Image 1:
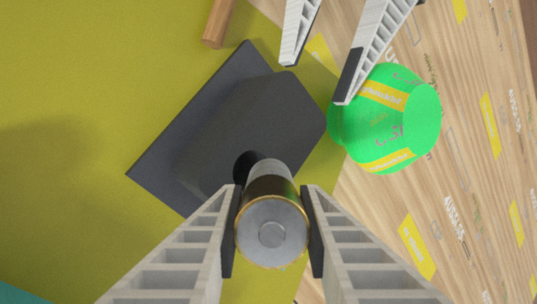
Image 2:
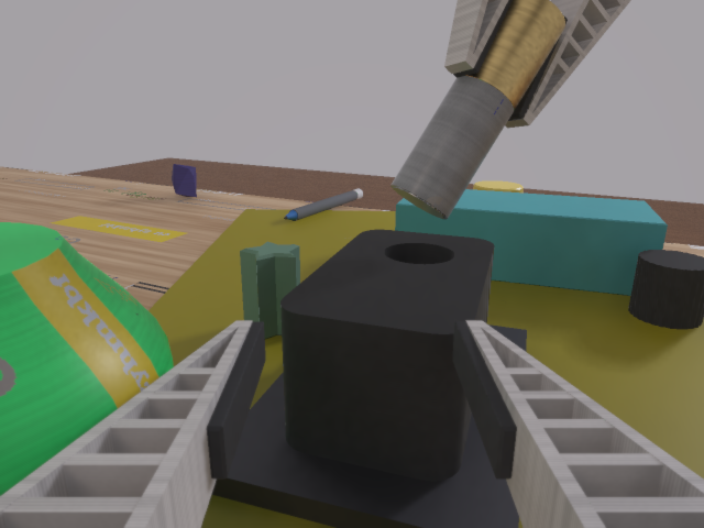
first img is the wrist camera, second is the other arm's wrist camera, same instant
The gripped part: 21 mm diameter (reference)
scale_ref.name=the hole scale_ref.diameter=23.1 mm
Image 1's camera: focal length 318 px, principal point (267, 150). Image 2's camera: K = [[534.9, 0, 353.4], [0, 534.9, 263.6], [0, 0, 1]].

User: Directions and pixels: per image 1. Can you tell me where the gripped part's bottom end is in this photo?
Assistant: (270, 179)
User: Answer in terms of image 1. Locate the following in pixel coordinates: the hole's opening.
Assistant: (251, 171)
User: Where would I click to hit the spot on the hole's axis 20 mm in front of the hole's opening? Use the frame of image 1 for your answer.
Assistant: (274, 177)
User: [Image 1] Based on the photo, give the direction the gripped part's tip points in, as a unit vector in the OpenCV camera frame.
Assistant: [0.00, -0.12, 0.99]
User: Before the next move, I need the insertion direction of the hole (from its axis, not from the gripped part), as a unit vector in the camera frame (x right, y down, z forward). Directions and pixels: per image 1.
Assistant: [-0.57, -0.10, 0.82]
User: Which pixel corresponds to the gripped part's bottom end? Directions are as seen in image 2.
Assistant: (418, 203)
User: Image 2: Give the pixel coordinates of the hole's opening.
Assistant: (419, 252)
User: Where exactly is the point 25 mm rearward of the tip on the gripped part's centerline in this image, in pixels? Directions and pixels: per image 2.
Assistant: (459, 135)
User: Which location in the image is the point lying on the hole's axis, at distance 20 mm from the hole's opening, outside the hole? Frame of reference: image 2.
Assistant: (422, 192)
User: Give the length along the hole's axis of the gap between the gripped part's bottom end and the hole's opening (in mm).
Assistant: 16.2
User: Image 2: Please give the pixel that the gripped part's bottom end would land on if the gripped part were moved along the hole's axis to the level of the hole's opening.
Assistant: (415, 251)
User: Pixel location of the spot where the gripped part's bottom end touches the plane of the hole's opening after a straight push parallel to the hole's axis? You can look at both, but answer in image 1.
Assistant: (252, 174)
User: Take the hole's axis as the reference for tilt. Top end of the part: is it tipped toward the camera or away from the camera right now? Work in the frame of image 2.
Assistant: away
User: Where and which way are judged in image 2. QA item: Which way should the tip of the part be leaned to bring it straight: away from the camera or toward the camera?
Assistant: The tip should be leaned 20.7° away from the camera.
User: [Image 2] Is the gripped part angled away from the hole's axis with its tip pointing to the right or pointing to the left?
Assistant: Left
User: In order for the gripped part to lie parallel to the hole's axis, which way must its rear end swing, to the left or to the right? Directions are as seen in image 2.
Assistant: Left
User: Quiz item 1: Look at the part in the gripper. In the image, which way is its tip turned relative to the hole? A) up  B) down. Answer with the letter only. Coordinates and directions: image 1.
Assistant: A
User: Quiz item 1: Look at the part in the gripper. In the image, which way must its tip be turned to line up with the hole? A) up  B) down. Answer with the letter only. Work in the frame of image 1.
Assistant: B
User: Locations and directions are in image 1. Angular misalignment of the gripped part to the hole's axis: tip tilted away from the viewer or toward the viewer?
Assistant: Away
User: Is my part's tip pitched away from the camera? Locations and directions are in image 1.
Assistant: Yes.
